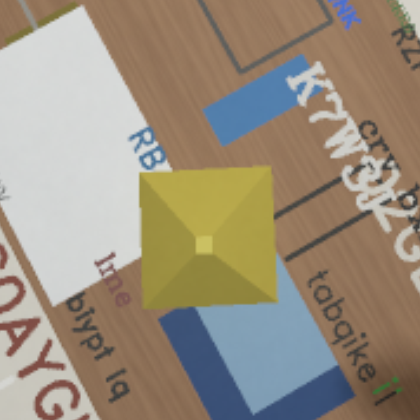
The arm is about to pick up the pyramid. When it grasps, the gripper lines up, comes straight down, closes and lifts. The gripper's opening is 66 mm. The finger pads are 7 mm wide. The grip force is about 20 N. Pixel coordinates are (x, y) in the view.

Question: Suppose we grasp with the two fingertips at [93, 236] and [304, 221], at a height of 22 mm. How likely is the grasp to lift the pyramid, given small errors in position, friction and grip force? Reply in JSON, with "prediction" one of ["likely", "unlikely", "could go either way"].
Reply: {"prediction": "could go either way"}
